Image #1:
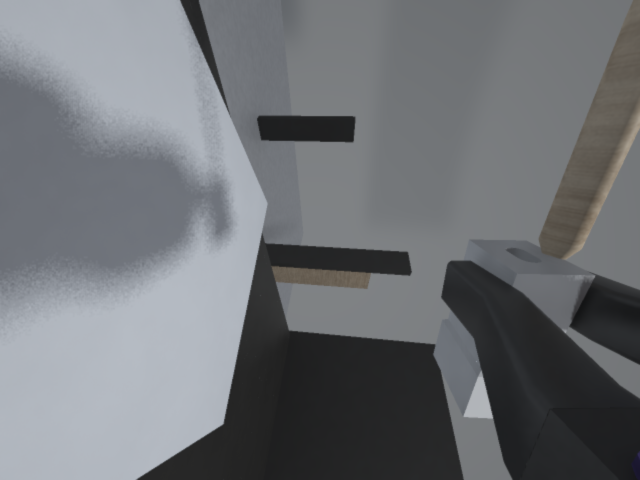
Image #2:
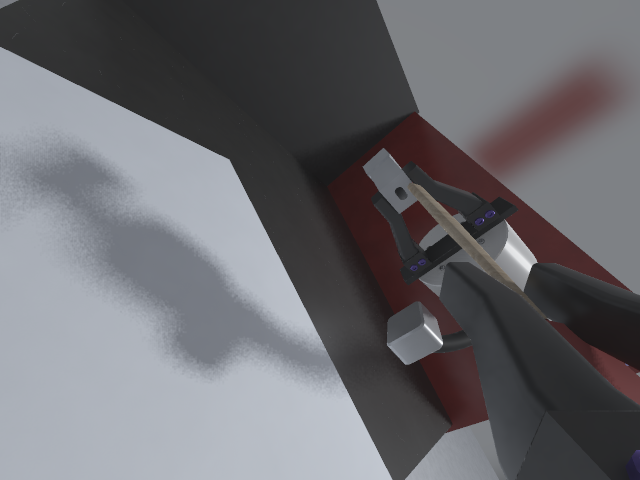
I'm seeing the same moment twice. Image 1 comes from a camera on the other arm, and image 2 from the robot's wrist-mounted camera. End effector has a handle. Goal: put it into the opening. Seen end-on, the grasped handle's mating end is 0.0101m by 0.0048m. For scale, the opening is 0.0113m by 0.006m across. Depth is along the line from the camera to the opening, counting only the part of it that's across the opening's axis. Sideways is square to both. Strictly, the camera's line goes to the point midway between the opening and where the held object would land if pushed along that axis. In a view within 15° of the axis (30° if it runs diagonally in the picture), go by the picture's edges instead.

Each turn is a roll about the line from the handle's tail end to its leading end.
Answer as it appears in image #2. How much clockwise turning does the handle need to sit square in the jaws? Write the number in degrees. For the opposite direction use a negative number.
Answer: -15
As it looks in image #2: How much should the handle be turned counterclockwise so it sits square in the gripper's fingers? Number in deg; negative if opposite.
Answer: 15
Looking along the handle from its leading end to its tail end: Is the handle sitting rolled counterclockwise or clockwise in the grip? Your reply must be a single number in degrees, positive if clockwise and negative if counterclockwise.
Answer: -15
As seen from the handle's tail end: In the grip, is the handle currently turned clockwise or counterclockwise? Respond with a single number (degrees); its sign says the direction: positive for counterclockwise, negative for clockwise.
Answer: -15
